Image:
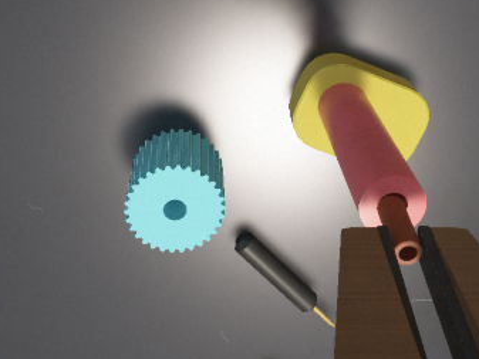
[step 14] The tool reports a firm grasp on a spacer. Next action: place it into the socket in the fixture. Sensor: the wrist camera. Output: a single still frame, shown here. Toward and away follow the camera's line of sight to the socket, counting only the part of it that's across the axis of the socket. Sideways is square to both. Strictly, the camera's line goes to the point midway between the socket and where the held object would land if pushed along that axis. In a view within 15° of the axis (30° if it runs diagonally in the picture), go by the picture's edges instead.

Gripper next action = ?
Tilt the spacer's tail end 4° right and 4° closer to the camera, pivoting on its tip. Shift the spacer 0.6 mm right. Then slide it straight in.

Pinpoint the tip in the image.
(390, 207)

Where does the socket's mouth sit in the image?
(392, 206)

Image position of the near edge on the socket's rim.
(387, 194)

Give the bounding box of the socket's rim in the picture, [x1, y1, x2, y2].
[377, 192, 407, 219]

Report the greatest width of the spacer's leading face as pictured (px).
28

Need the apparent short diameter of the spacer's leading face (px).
22

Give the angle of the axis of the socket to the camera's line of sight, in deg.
36

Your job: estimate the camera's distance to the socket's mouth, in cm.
15.3 cm

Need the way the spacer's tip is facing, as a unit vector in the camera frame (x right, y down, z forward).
[-0.05, -0.37, 0.93]

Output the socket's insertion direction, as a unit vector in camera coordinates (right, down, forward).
[-0.08, -0.29, 0.95]

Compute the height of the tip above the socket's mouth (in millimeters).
0.4

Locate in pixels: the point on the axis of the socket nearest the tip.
(393, 207)

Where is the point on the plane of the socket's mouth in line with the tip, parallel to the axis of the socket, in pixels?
(390, 206)
